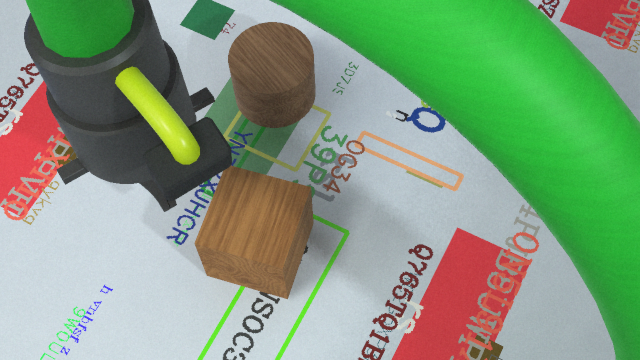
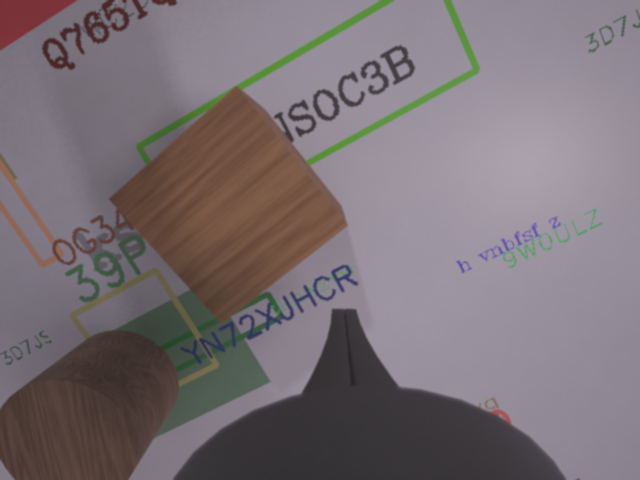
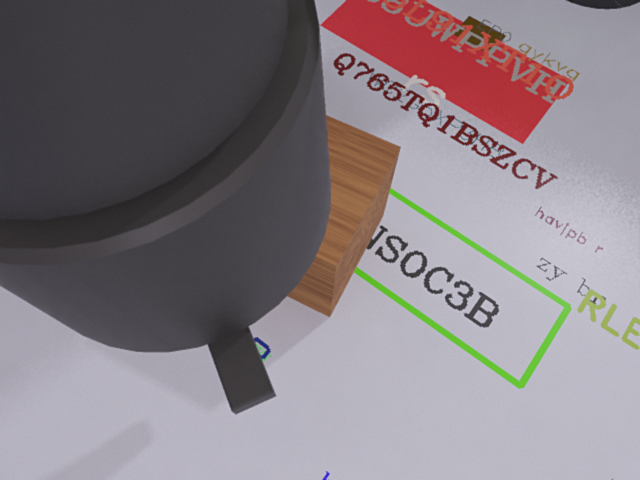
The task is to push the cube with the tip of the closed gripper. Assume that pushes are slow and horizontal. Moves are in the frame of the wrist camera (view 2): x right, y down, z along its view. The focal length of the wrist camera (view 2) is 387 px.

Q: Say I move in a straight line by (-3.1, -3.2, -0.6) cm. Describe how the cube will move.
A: It slides along with almost no turn.

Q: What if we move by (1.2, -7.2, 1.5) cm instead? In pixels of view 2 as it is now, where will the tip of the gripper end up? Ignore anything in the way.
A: (368, 150)

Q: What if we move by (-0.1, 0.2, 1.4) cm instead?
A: (340, 311)
